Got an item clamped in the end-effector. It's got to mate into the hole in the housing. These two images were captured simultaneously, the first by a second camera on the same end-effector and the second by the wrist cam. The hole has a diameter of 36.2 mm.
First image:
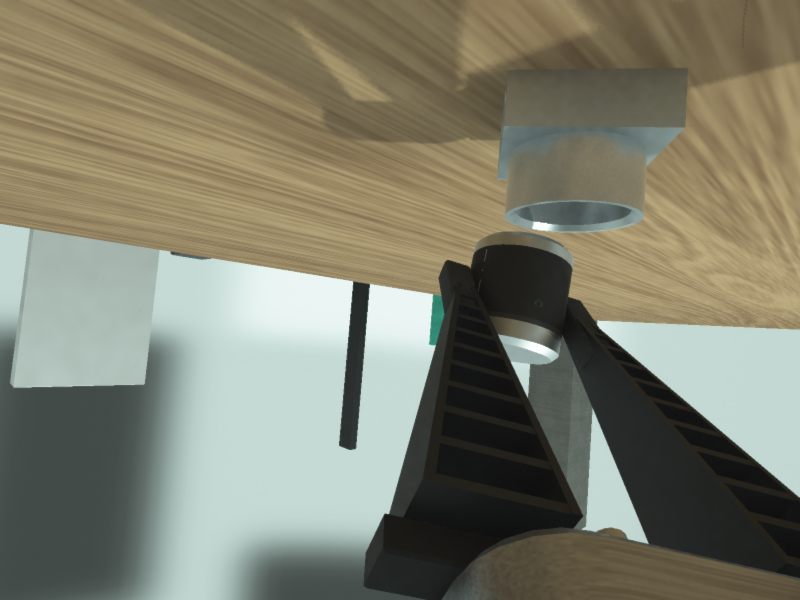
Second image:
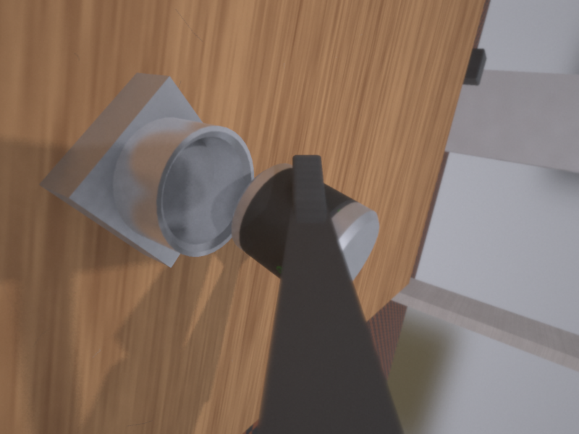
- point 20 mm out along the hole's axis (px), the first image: (567, 277)
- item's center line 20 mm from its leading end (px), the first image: (513, 303)
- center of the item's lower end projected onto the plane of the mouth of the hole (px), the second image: (241, 198)
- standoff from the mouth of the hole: 10.0 mm
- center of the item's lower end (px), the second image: (263, 205)

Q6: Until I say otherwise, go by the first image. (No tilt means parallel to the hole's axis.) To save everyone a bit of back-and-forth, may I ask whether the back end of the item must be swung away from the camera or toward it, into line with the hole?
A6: Away

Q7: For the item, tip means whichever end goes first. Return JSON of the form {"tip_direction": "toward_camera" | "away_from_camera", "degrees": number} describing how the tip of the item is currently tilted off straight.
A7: {"tip_direction": "away_from_camera", "degrees": 12.7}
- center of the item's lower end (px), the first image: (524, 250)
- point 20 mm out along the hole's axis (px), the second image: (260, 208)
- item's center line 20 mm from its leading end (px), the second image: (307, 233)

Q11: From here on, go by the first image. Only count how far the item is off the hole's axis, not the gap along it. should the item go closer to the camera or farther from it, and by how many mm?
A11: closer to the camera, 5.6 mm

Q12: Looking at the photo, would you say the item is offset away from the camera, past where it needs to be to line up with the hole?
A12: Yes
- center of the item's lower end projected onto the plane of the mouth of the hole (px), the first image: (525, 221)

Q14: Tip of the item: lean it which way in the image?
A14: Left

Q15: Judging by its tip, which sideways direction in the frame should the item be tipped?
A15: Left
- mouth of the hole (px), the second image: (212, 193)
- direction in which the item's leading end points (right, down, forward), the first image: [0.24, -0.94, 0.24]

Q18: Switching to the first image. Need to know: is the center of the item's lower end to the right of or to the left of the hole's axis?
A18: left
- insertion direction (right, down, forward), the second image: [-0.83, -0.26, 0.49]
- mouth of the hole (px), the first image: (570, 218)
